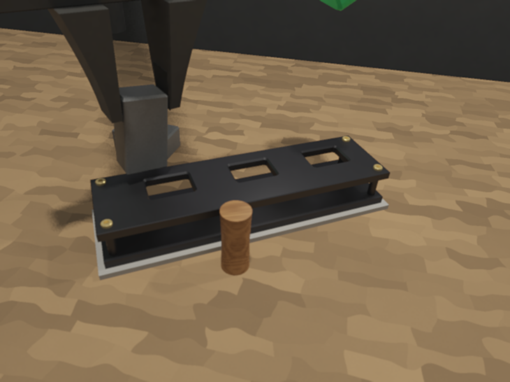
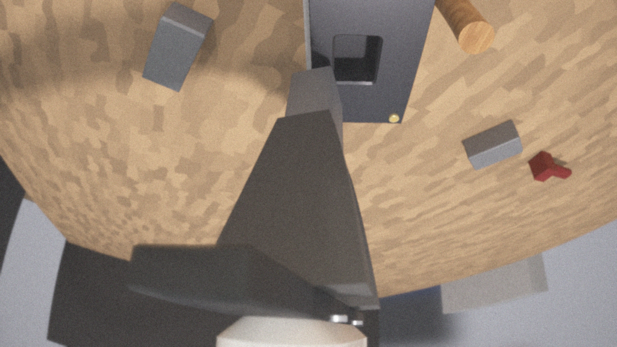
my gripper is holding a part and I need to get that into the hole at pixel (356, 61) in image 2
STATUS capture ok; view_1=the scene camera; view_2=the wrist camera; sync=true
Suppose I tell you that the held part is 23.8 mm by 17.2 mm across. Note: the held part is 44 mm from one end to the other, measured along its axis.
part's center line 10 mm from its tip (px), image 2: (317, 104)
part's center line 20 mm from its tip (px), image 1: (141, 133)
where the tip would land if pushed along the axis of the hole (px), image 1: (143, 172)
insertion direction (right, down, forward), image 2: [0.03, -0.85, 0.52]
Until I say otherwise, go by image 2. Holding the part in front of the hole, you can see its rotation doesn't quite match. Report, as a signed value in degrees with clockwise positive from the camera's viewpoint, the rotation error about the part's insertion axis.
-13 degrees
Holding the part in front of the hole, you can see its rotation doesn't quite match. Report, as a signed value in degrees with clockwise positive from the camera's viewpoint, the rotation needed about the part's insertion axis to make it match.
+13 degrees
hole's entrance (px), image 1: (169, 185)
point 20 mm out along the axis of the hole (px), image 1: (166, 154)
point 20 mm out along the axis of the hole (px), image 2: (360, 92)
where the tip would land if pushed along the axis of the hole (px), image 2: (318, 81)
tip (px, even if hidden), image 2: (318, 89)
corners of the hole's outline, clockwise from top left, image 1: (144, 179), (187, 172), (195, 190), (149, 199)
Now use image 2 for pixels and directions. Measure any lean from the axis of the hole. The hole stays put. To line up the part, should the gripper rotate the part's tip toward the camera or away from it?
Rotate the tip 6° toward the camera.
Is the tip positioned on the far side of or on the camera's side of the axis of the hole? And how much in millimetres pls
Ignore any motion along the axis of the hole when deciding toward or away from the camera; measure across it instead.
10.5 mm to the far side
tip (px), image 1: (142, 164)
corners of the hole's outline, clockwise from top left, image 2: (335, 36), (381, 37), (374, 83), (333, 82)
